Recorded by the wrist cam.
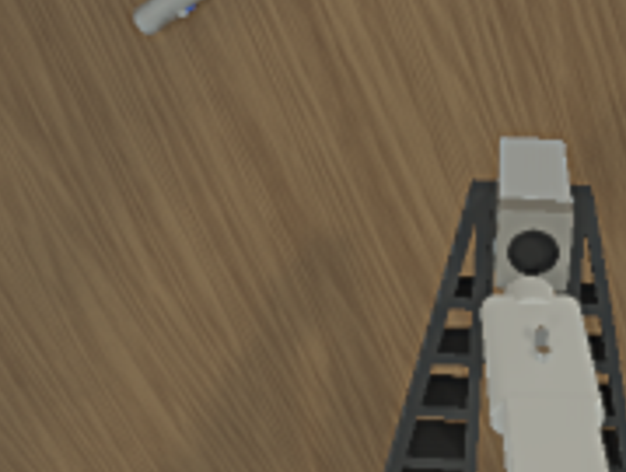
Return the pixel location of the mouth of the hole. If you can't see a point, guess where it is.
[533, 253]
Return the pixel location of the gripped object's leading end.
[528, 297]
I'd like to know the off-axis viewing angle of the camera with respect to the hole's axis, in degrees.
29
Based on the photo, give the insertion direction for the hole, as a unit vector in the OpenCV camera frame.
[0.07, -0.58, 0.81]
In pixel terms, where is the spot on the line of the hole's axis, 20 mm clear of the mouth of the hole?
[535, 304]
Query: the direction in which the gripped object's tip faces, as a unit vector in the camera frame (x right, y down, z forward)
[0.00, -0.60, 0.80]
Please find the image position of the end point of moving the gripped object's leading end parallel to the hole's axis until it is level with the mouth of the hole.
[527, 271]
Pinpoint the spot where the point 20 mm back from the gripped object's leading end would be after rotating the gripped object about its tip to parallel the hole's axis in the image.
[529, 354]
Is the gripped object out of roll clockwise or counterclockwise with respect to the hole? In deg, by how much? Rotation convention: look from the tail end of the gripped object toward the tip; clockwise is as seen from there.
0°
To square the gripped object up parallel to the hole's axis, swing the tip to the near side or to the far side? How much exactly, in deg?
2° to the far side
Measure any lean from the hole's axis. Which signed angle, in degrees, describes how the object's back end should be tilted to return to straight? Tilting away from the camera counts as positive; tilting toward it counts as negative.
-2°
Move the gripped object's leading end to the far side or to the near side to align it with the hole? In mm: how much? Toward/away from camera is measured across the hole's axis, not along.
4.3 mm to the near side
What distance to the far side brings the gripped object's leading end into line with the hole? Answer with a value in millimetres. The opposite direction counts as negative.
-4.3
